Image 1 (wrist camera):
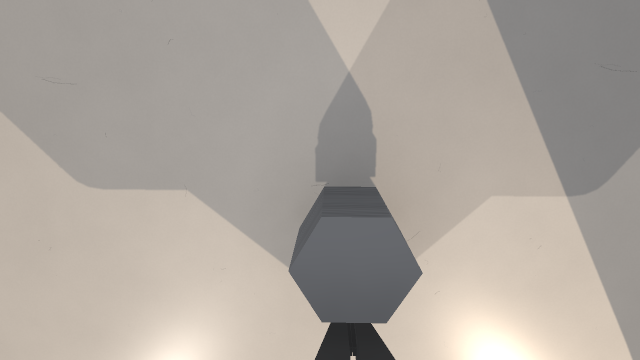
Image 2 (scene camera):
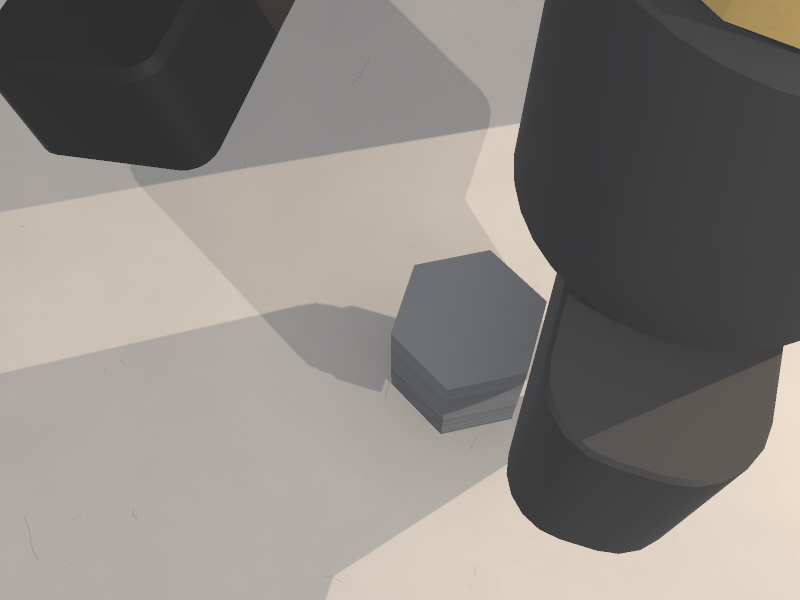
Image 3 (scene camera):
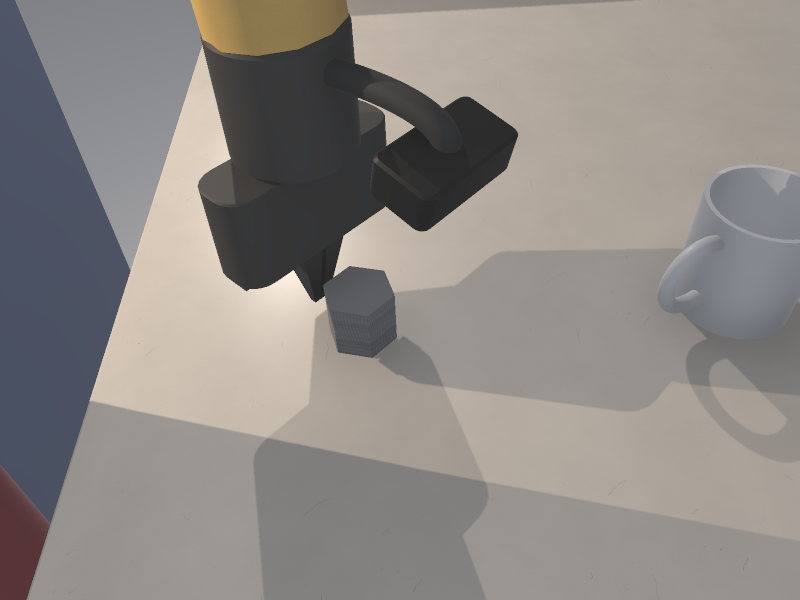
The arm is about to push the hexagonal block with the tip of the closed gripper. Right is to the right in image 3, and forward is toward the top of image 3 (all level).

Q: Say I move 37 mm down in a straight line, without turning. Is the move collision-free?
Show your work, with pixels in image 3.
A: Path of the gripper's tip: (320, 296) to (326, 332)
Height above the table: 7 mm to -30 mm
After 7 mm, a finger hits the table at (325, 304).
Answer: No
